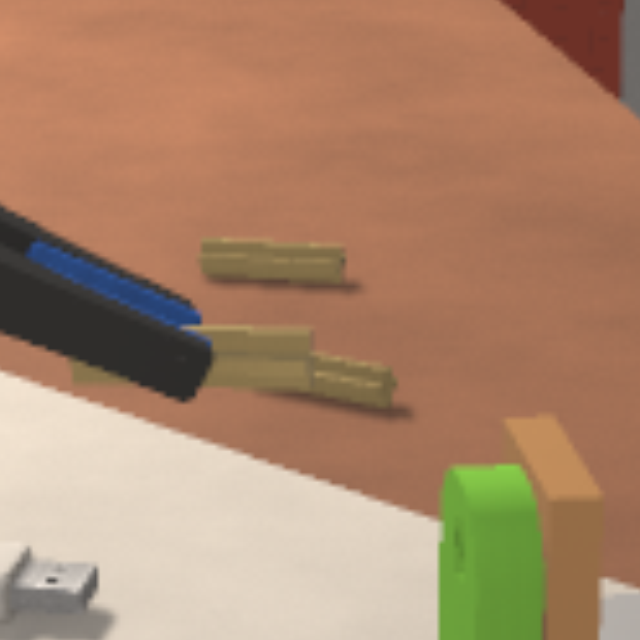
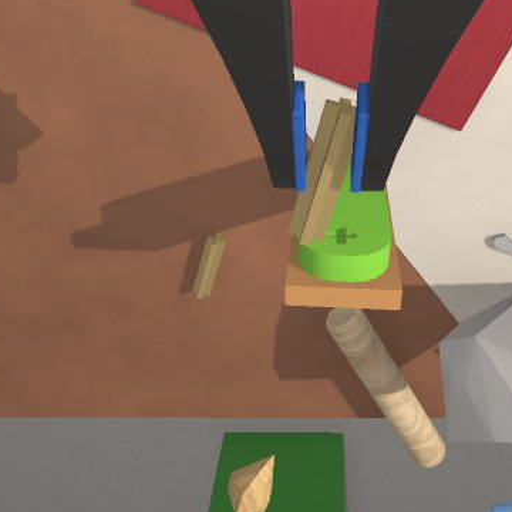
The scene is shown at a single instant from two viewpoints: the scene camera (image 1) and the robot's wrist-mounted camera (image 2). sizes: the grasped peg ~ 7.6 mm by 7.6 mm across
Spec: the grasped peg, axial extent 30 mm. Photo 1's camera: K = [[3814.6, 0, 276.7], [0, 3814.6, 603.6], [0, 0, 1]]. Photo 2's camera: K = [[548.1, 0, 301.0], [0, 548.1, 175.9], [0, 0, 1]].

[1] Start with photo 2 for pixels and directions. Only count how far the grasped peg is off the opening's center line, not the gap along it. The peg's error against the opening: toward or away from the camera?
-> Toward
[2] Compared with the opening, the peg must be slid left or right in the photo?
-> Right
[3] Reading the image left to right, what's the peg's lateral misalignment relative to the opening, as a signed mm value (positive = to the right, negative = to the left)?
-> -8.5 mm
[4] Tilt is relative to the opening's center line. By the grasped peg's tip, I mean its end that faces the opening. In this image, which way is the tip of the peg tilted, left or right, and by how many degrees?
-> Left, 14 degrees
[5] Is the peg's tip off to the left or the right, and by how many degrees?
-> The left, 14°
